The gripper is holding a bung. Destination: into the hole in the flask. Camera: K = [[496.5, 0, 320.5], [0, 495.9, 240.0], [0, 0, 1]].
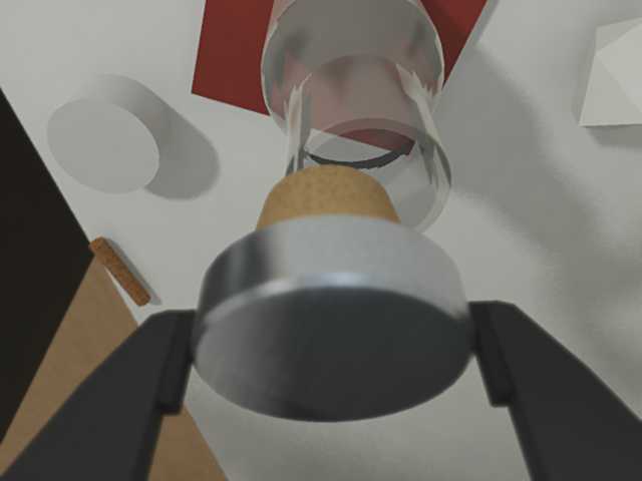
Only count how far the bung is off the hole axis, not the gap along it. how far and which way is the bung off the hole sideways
8 mm left
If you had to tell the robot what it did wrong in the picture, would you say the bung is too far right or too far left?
I'd say it's too far left.
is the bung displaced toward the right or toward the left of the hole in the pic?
toward the left
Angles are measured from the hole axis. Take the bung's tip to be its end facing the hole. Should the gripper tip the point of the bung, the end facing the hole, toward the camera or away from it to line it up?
Away from it
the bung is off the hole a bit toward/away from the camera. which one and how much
toward, 4 mm
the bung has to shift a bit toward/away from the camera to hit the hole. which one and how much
away, 4 mm
